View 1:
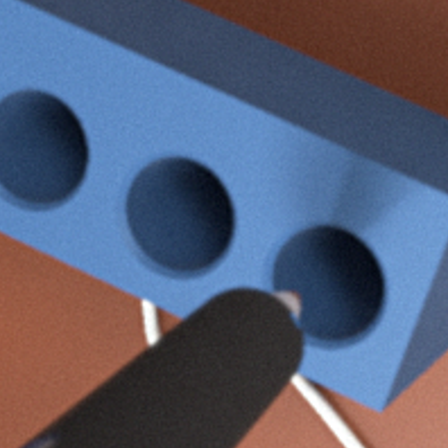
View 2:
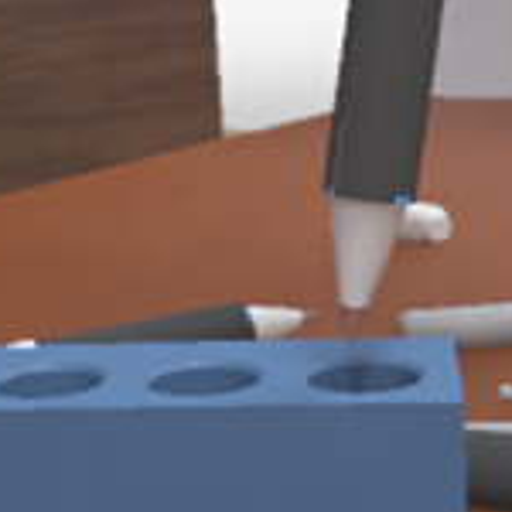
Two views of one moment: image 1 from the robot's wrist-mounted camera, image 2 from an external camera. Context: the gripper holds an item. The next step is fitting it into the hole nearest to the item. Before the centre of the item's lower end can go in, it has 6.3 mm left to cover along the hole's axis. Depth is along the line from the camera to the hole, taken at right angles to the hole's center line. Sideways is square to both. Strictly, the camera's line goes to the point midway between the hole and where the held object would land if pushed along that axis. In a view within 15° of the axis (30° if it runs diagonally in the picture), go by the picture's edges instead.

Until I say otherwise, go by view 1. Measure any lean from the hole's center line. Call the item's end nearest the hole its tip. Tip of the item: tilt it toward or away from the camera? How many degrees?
Toward, 9°
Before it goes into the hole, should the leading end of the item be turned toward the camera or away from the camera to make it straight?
toward
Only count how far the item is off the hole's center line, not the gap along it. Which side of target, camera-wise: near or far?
Far.
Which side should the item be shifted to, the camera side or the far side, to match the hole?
The camera side, 2.0 mm.
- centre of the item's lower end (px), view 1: (294, 296)
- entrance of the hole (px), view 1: (325, 285)
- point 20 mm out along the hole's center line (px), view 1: (266, 320)
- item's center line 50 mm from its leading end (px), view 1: (178, 409)
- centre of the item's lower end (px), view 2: (349, 340)
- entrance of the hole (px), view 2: (362, 374)
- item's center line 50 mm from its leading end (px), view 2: (390, 40)
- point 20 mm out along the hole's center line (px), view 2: (358, 258)
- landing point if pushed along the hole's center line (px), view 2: (350, 376)
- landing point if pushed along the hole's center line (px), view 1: (311, 286)
